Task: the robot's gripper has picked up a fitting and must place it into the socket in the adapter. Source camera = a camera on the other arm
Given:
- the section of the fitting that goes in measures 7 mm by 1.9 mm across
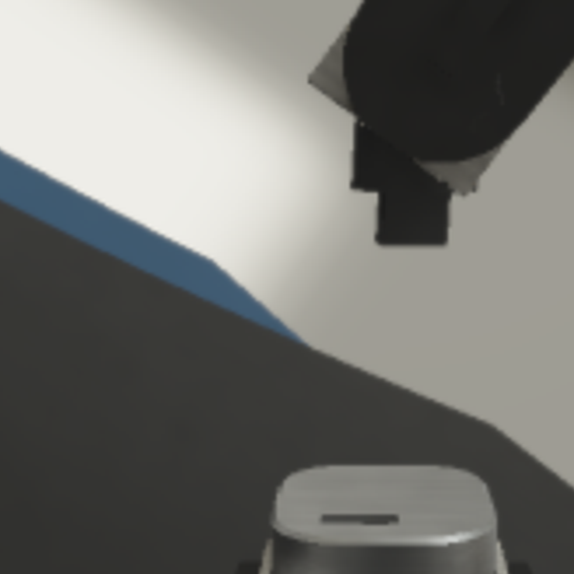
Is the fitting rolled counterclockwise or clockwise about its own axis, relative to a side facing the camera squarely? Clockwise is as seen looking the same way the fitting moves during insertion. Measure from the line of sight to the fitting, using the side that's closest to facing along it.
counterclockwise

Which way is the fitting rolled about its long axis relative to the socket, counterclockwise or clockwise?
counterclockwise

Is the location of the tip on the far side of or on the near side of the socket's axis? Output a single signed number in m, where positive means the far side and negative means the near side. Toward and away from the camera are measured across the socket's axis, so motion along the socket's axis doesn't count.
-0.0010

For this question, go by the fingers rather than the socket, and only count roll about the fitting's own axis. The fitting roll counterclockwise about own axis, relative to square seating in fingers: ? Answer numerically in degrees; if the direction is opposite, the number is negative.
+23

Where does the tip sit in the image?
(411, 245)

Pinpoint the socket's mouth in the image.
(359, 519)

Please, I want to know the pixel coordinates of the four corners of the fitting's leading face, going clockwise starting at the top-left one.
(374, 243), (438, 242), (447, 246), (382, 247)

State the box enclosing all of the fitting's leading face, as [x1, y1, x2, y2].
[374, 242, 447, 247]

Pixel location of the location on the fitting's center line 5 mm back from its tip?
(414, 194)

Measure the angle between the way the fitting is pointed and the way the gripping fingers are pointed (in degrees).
33°

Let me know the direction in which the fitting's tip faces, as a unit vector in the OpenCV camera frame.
[-0.06, 1.00, 0.00]

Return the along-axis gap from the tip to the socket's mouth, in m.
0.0285 m

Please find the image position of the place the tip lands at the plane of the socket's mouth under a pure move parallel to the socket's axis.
(410, 522)
